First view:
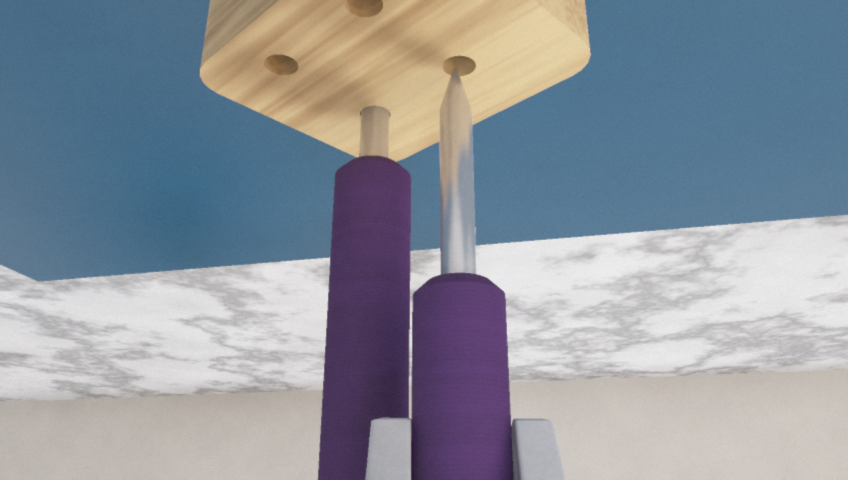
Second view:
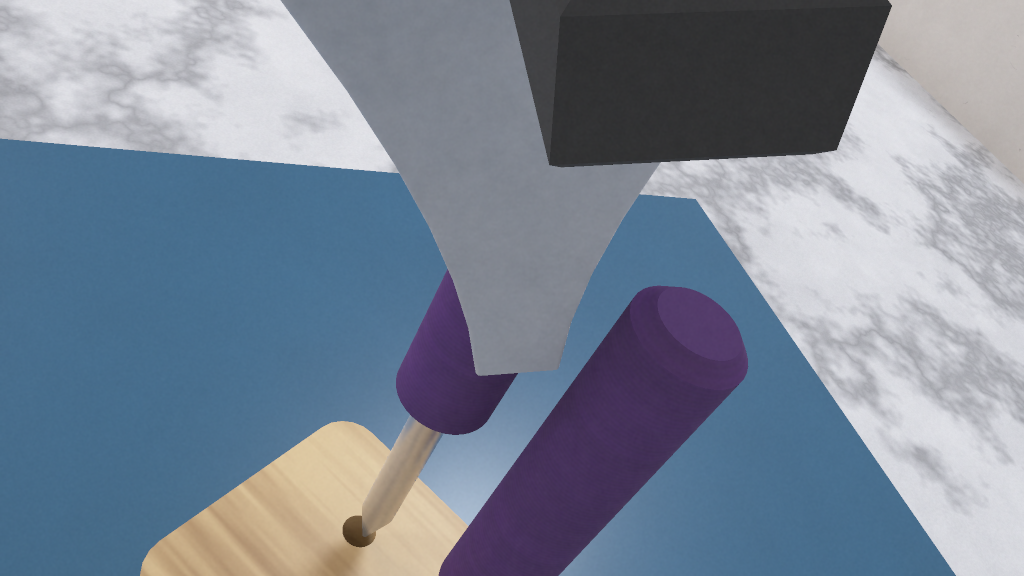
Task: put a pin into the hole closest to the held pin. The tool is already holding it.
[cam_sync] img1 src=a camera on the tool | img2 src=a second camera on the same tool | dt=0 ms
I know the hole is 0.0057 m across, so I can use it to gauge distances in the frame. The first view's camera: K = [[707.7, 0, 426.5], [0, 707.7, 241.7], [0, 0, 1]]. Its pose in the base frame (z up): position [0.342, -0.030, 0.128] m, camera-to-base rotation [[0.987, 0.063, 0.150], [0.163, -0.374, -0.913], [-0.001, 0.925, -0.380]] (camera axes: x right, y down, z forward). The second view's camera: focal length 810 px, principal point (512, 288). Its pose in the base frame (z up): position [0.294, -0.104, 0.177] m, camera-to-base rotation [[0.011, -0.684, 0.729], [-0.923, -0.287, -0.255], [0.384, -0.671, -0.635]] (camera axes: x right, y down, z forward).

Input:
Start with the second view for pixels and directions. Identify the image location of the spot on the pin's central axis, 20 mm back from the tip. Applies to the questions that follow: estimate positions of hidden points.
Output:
(400, 470)
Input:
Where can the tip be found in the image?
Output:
(364, 534)
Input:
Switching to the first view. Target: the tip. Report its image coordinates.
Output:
(454, 70)
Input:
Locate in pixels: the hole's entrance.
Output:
(459, 66)
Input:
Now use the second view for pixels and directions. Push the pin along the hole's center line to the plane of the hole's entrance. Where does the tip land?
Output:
(364, 535)
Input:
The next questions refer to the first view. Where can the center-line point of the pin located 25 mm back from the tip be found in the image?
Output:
(457, 203)
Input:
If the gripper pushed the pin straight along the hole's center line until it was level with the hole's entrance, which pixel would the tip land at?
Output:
(454, 69)
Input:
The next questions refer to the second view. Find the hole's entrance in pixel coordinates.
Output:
(359, 531)
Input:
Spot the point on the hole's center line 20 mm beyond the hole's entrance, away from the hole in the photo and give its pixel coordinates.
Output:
(394, 466)
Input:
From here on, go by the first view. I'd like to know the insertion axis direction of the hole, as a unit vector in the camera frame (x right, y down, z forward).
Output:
[0.00, -0.93, 0.38]
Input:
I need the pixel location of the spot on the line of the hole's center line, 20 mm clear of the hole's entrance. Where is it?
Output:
(461, 171)
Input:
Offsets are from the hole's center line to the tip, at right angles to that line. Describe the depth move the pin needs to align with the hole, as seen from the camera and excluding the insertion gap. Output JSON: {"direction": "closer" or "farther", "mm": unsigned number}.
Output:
{"direction": "closer", "mm": 1}
